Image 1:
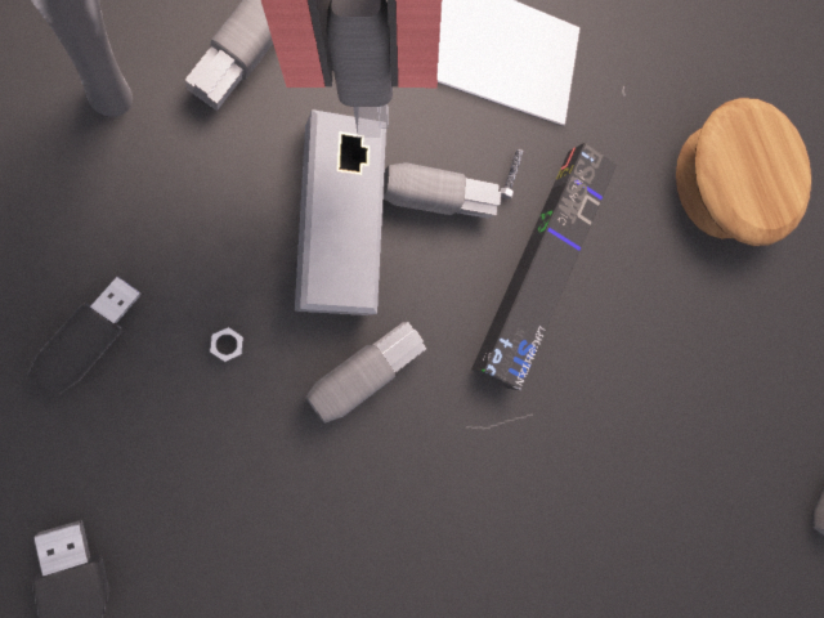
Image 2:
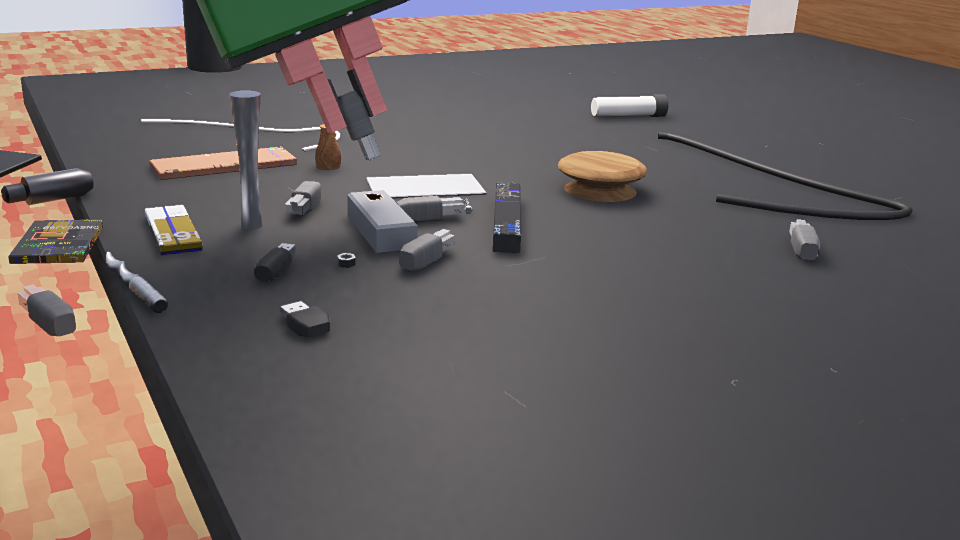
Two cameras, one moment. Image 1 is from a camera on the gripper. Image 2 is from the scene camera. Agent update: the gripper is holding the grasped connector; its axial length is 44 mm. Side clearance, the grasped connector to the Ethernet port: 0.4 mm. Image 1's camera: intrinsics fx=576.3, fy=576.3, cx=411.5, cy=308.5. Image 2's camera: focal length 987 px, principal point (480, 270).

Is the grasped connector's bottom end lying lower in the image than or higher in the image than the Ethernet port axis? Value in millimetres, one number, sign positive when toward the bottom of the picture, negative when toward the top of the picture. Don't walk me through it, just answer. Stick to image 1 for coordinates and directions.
-1.6
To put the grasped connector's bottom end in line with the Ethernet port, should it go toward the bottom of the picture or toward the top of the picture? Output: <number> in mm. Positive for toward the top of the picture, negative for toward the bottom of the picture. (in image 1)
-1.6
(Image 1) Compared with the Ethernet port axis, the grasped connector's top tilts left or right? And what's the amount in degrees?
left, 18°
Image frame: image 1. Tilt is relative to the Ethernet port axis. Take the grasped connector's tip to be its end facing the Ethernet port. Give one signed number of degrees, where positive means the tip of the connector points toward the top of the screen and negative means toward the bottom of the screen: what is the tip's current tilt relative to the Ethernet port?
-16
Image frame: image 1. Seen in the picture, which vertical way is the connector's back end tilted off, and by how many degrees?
Up, 16°
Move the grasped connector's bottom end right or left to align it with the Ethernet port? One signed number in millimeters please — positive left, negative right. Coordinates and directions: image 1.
0.1
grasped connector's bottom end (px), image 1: (369, 121)
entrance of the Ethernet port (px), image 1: (350, 153)
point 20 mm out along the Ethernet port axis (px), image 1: (364, 133)
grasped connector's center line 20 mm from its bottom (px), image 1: (364, 73)
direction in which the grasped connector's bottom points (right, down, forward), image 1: [0.00, 0.32, 0.95]
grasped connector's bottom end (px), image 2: (372, 158)
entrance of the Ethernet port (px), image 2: (373, 196)
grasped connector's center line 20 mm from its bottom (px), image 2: (360, 128)
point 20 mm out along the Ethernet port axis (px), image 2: (373, 167)
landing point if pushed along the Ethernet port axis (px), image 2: (372, 196)
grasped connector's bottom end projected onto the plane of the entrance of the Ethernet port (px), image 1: (350, 148)
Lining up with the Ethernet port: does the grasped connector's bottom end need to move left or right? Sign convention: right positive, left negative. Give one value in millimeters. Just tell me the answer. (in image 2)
0.5
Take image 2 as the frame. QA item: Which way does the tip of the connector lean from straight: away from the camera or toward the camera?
The tip leans 10° toward the camera.
